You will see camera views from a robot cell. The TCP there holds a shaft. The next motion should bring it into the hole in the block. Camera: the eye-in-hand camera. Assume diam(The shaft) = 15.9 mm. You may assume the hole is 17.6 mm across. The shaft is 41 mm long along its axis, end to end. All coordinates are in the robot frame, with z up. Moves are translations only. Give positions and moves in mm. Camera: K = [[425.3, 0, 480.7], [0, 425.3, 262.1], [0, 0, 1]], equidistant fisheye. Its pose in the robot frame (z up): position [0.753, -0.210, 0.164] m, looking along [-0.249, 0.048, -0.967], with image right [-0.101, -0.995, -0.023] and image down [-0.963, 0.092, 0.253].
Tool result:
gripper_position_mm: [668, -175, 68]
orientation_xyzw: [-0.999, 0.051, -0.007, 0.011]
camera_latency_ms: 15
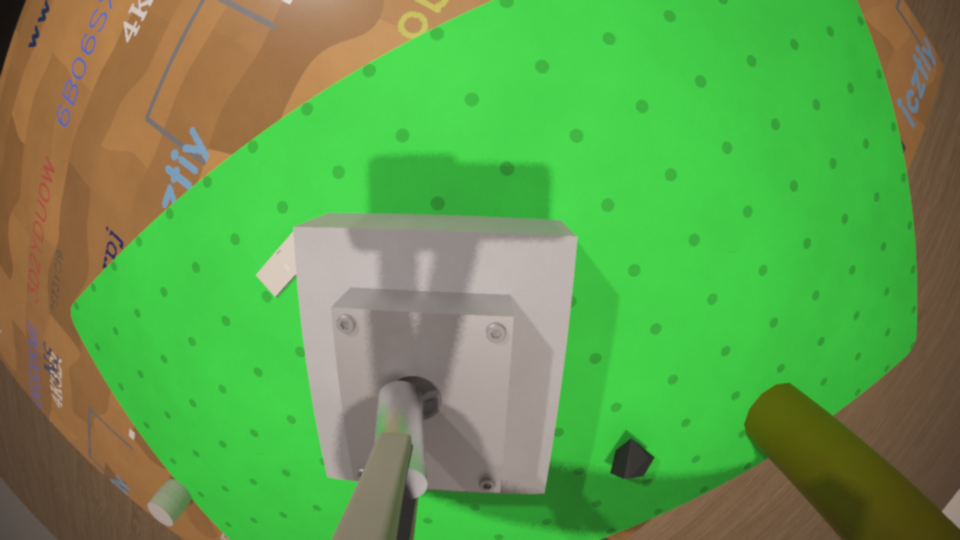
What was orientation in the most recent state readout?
[-0.999, 0.051, -0.007, 0.011]

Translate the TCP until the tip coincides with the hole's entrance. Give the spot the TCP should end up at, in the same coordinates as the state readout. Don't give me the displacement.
[666, -180, 66]
